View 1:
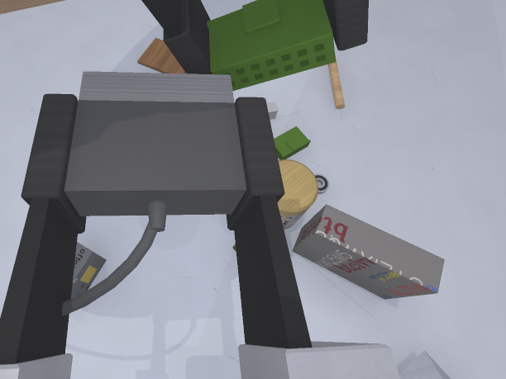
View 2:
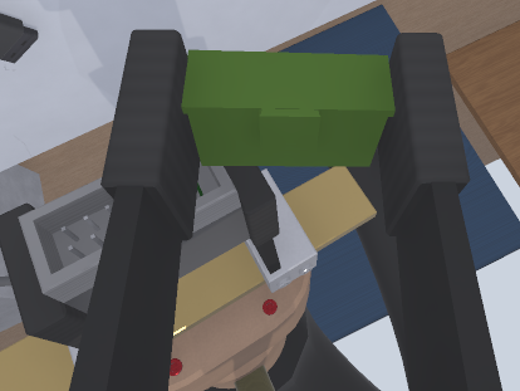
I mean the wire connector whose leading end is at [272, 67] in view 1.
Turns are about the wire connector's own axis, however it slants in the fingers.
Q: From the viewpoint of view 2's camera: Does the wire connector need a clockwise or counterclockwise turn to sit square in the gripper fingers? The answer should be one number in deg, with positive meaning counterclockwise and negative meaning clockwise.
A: 0

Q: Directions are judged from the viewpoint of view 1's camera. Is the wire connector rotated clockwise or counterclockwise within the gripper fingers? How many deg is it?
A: 0°
